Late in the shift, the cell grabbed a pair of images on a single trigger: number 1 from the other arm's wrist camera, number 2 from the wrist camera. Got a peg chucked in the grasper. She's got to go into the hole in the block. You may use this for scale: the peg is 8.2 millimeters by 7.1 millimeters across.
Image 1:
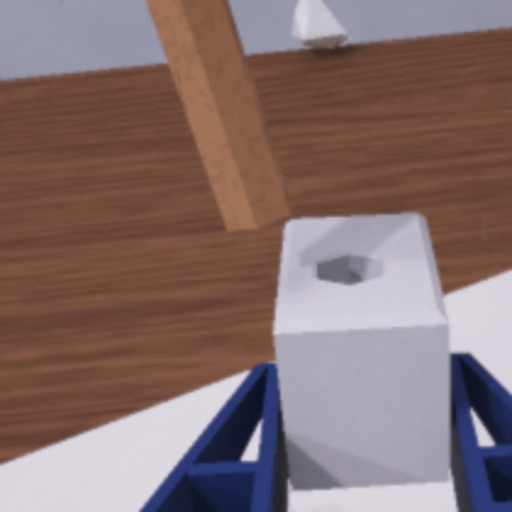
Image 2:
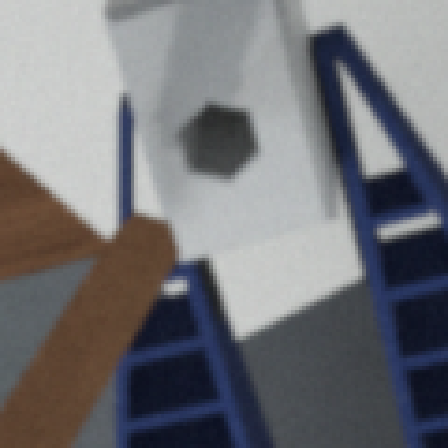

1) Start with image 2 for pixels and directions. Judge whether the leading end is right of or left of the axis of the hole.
left
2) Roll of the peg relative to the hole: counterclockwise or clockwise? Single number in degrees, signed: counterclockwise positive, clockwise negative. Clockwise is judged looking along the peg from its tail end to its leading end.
0
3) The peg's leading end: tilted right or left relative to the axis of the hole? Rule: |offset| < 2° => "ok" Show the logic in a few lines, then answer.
Leading end at [146, 243]
30 mm back along its center line: [61, 384]
If it were straight, that would be at [120, 380]
The difference has a component of 58.7 px left
At about 9.96 px/mm, that's 58.7 / 9.96 = 5.9 mm
Its tail end leans asin(5.9 / 30) = 11° that way, so its leading end points right
=> right
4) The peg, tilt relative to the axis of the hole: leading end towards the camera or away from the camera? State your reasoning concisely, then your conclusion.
Leading end at [146, 243]
30 mm back along its center line: [61, 384]
If it were straight, that would be at [120, 380]
The difference has a component of 15.3 px away from the camera
At about 8.59 px/mm, that's 15.3 / 8.59 = 1.8 mm
Its tail end leans asin(1.8 / 30) = 3° that way, so its leading end points towards the camera
=> towards
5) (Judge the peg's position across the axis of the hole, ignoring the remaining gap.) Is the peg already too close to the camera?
No
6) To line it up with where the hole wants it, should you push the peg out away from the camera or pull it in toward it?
Pull in
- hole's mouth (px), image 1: [349, 267]
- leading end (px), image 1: [259, 215]
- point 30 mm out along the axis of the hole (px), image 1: [333, 3]
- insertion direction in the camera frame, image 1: [0.02, 0.85, 0.53]
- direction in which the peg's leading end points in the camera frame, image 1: [0.23, 0.83, 0.51]
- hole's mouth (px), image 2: [219, 142]
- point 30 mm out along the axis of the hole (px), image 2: [204, 264]
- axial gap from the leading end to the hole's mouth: 9.2 mm
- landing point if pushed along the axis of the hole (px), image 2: [153, 208]
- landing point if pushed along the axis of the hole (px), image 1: [268, 291]
